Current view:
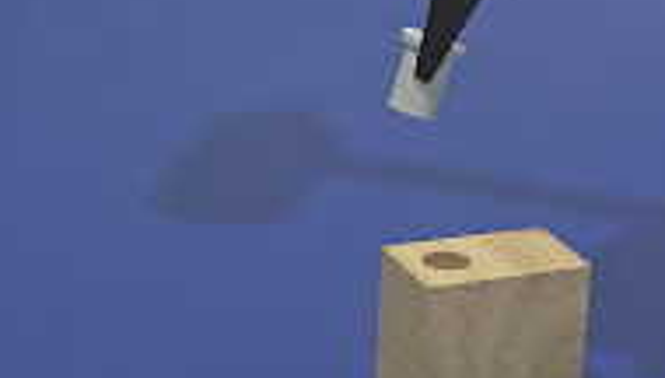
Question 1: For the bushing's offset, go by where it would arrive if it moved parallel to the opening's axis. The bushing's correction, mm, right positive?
9.9 mm

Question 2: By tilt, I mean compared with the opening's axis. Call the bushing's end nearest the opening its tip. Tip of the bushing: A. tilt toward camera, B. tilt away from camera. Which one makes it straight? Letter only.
B

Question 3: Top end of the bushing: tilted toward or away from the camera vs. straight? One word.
away

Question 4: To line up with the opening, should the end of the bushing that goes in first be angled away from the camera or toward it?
away

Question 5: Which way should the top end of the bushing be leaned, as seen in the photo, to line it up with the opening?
Left
